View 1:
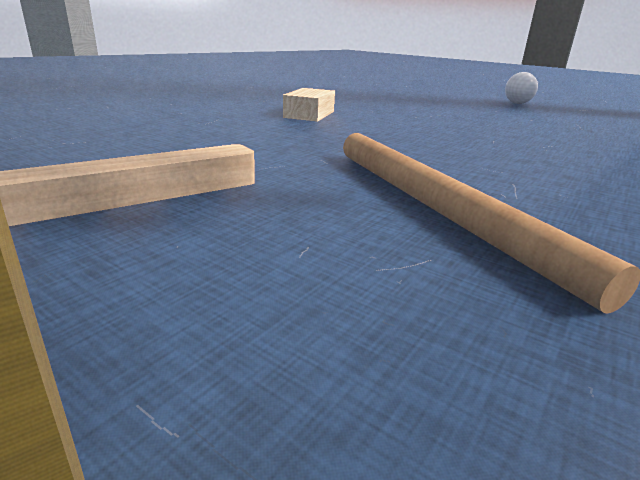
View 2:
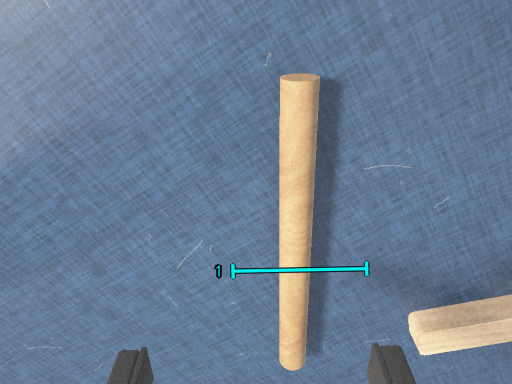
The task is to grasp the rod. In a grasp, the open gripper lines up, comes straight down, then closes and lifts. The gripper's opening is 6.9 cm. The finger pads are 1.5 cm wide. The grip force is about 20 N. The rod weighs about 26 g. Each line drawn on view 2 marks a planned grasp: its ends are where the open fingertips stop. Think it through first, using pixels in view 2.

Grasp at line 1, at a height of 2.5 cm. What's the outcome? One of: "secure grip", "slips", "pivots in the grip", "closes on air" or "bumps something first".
Open fingertips: (232, 271) and (366, 268)
Way in: clear.
Between the pads: nothing. They close 0.7 cm short of it.
Answer: closes on air
